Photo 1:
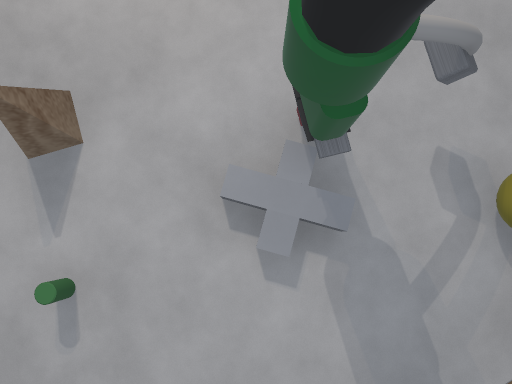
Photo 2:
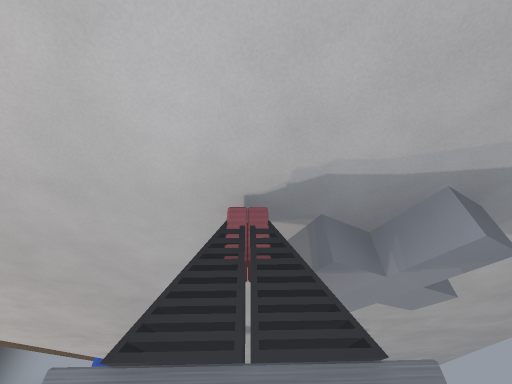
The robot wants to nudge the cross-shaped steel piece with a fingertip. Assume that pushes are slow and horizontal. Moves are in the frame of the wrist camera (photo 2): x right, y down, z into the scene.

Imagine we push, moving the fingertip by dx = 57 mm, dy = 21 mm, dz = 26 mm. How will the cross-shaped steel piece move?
It slides along with almost no turn.
